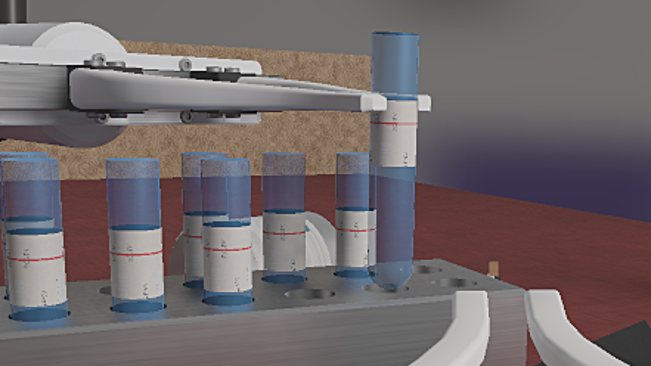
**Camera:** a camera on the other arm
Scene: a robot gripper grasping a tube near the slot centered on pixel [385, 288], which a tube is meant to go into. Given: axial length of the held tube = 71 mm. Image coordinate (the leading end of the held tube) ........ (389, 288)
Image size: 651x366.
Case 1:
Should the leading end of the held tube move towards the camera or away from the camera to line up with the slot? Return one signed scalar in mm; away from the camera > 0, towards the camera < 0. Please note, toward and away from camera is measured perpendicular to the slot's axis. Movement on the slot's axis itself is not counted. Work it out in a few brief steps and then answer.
Tip at (389, 288), slot at (385, 288)
Gap along the axis ≈ 2.9 mm
Pushed straight in, it lands at (389, 298)
Its miss has a component of 10.0 px towards the camera
Scale that way ≈ 0.71 px/mm
Offset = 10.0 / 0.71 = 14.1 mm
So: 14.1
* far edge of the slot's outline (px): (385, 283)
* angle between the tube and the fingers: 90°
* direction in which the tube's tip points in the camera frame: [-0.04, 0.98, 0.21]
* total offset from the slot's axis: 14.1 mm
